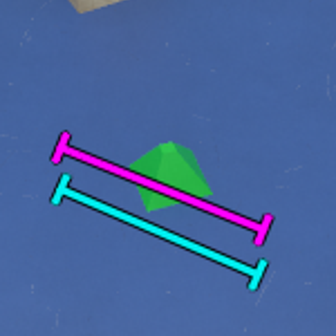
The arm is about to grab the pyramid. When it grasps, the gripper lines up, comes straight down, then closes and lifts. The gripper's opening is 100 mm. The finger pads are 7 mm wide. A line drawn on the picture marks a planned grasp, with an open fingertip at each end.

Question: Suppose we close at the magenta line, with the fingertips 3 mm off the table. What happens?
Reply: It slips out of the fingers as they lift.
